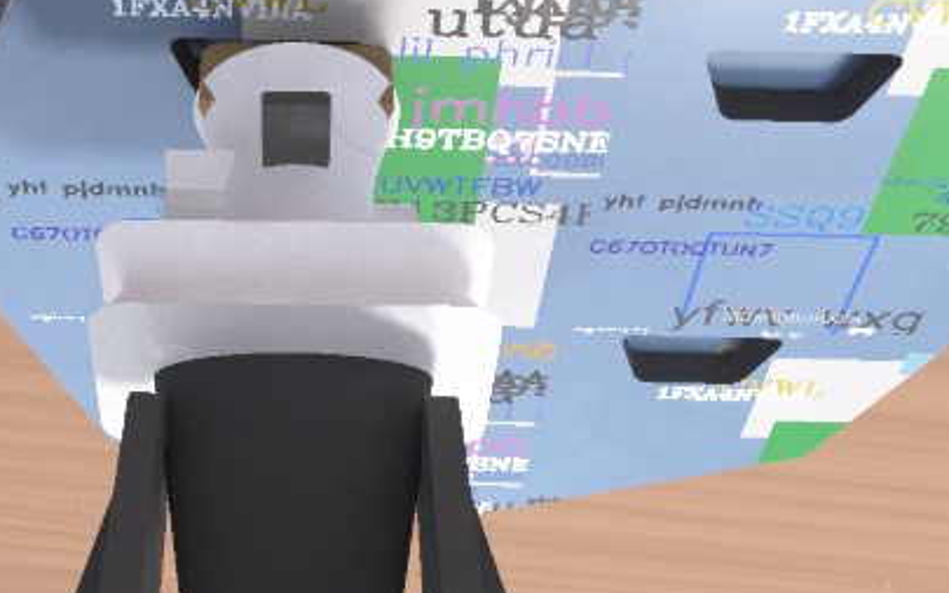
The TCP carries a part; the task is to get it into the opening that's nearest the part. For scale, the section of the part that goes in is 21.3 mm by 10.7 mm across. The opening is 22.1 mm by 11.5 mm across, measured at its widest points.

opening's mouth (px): (267, 75)
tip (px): (296, 76)
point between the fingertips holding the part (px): (293, 420)
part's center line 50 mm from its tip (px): (292, 457)
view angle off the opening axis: 46 deg
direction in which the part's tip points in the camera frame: [0.02, -0.76, 0.65]
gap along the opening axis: 0 mm
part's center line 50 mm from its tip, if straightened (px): (292, 457)
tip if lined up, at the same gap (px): (267, 76)
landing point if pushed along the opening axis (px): (296, 75)

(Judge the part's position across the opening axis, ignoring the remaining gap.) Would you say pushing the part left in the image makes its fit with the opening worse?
No
